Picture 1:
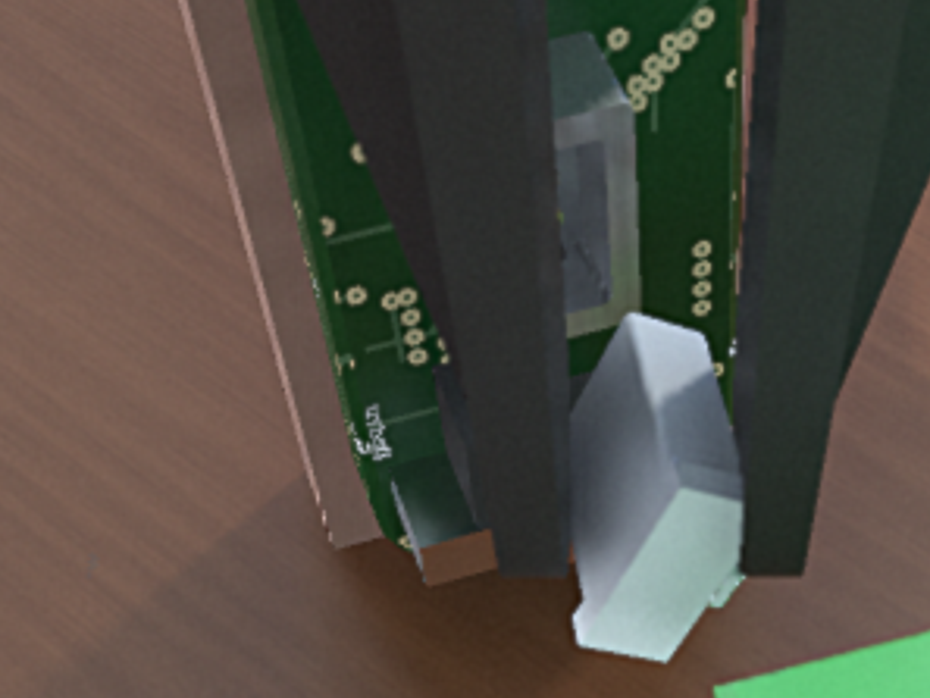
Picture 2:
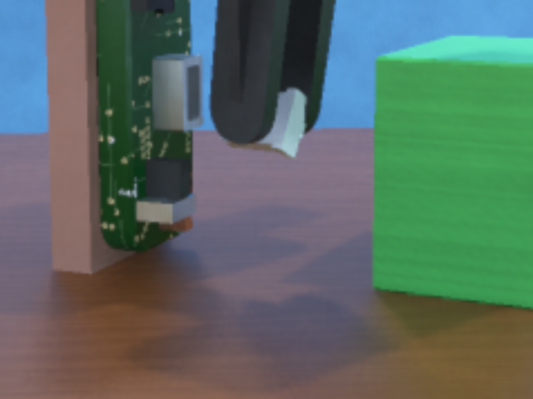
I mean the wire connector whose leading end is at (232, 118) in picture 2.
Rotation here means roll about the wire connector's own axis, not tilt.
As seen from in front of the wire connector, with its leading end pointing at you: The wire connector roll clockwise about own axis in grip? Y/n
No
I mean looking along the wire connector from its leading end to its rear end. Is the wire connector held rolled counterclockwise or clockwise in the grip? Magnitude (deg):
Counterclockwise, 27.3°
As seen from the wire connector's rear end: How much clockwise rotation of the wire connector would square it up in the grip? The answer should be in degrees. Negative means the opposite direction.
-27.3
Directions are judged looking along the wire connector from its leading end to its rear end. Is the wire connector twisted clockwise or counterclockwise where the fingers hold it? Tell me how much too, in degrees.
Counterclockwise, 27.3°
